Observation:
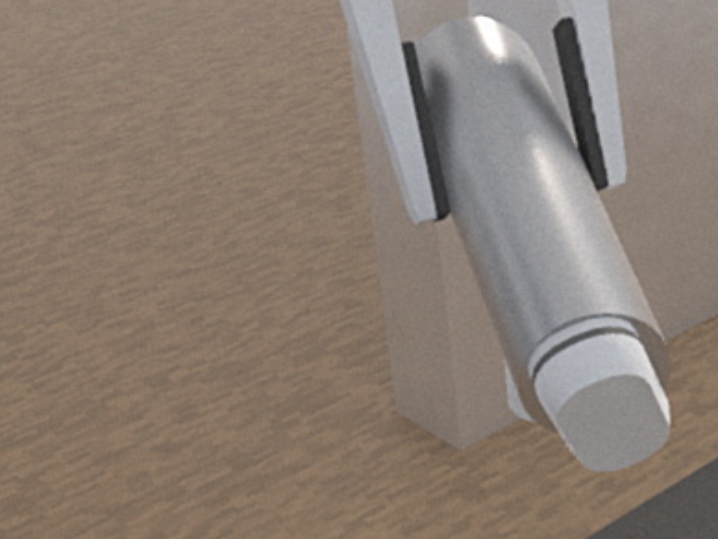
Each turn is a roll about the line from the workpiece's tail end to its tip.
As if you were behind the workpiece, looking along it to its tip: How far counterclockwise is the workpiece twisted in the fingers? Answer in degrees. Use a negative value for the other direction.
-21
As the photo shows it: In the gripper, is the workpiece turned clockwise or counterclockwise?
counterclockwise
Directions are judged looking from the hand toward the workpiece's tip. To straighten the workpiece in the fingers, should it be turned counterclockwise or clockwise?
counterclockwise
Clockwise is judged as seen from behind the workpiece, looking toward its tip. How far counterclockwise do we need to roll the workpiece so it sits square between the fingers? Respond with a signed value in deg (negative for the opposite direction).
+21
